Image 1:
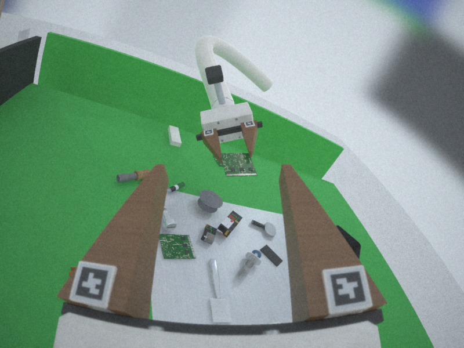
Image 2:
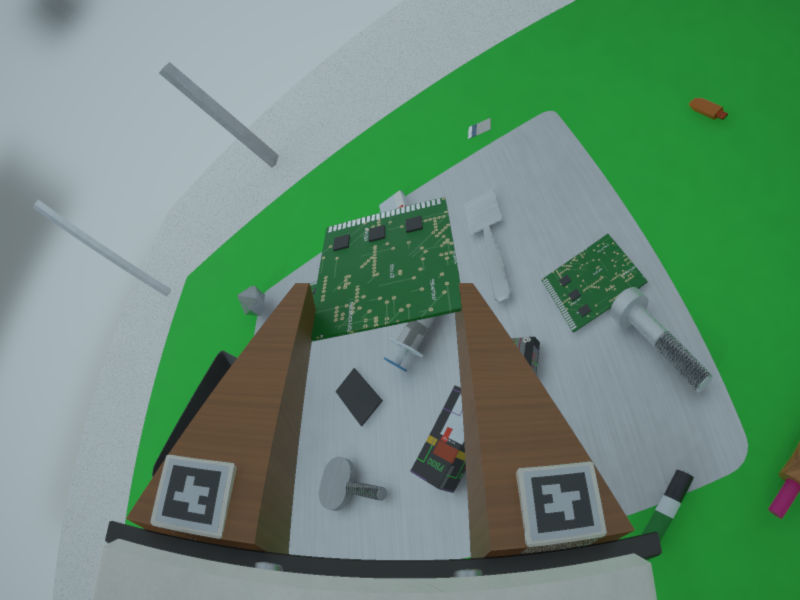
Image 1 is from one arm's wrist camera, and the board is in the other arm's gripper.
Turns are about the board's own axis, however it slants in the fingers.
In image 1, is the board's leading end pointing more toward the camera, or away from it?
Toward

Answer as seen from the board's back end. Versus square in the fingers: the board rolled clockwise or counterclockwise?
Counterclockwise

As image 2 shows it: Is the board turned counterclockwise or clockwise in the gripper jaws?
Counterclockwise
